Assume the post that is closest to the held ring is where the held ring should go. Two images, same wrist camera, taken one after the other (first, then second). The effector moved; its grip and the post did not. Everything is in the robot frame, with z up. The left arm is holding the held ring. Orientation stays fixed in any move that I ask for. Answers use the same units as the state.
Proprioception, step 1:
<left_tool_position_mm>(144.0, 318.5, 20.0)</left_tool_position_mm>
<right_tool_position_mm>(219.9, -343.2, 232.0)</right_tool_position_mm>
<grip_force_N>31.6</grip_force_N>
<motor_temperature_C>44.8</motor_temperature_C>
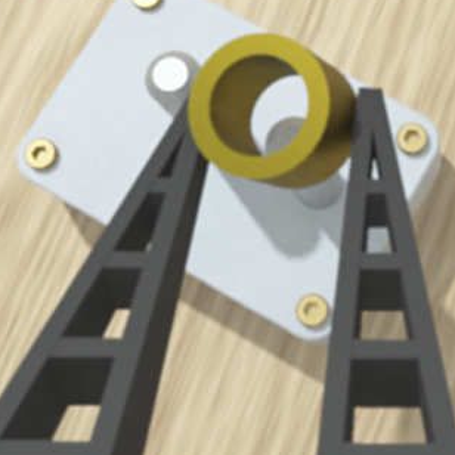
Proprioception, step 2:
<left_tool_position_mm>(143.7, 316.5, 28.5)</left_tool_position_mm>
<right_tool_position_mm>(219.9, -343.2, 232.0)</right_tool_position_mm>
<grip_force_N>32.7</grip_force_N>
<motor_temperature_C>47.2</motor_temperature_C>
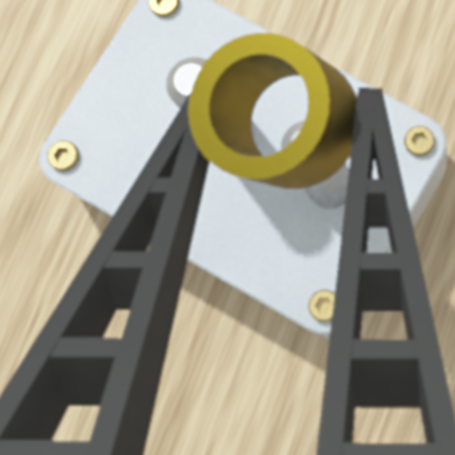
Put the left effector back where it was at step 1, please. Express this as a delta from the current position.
(0.3, 2.0, -8.5)
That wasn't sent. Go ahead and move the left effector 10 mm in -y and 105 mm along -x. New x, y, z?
(38.7, 306.5, 28.5)
